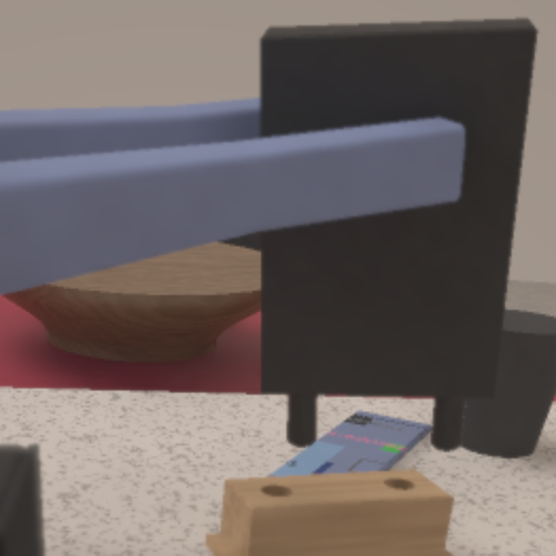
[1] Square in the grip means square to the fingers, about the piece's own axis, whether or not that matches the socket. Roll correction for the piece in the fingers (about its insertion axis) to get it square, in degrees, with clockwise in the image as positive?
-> -26°
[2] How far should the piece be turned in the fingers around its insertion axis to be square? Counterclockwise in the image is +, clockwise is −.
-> 26°
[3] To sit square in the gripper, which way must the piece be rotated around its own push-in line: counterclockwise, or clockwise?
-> It must be rotated counterclockwise, by 26 degrees.
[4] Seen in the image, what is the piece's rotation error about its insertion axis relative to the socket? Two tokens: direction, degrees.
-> clockwise 26
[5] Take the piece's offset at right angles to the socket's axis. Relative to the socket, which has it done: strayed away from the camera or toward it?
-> toward
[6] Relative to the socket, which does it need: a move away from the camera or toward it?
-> away
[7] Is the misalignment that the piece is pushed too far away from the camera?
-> No
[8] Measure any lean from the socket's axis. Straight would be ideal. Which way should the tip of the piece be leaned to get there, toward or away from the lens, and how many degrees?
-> Toward the lens, 7°
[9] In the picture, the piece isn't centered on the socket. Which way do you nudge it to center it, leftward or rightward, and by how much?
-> Leftward, 4.7 mm
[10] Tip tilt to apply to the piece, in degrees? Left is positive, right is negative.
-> +5°
